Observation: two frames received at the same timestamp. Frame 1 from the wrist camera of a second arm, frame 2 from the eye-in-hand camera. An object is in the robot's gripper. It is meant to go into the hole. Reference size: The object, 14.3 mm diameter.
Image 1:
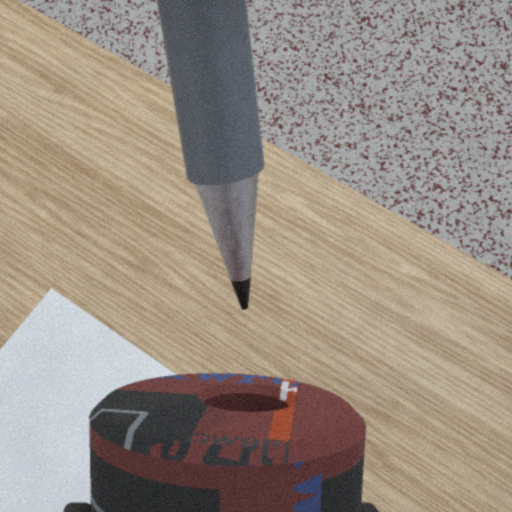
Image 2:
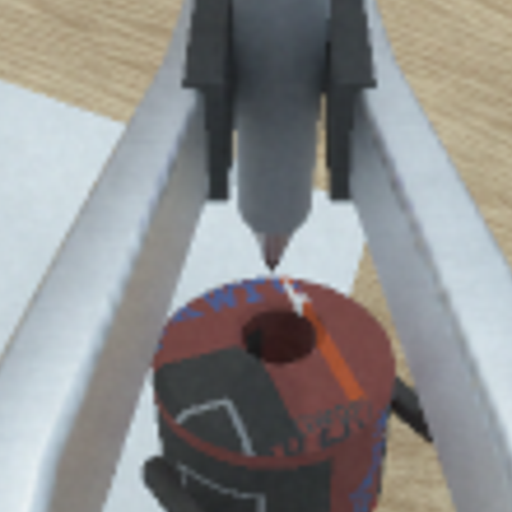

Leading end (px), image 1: (244, 308)
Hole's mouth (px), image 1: (246, 396)
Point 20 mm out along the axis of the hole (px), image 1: (248, 299)
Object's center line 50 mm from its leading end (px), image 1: (207, 46)
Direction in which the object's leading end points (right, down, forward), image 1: [0.19, 0.85, 0.49]
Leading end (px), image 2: (271, 268)
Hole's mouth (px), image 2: (278, 331)
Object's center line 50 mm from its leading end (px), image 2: (276, 140)
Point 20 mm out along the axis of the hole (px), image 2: (278, 265)
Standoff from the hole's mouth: 18.0 mm
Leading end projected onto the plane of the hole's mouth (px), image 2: (272, 327)
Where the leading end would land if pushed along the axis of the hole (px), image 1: (242, 394)

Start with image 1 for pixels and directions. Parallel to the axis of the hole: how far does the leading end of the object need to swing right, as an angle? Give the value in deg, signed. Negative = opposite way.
-8

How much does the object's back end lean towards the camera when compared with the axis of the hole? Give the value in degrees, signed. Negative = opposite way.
19

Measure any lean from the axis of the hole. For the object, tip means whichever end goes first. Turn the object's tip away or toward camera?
toward

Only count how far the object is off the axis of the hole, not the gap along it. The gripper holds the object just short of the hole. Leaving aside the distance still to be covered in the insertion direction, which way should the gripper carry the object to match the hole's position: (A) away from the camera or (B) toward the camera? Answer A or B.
B
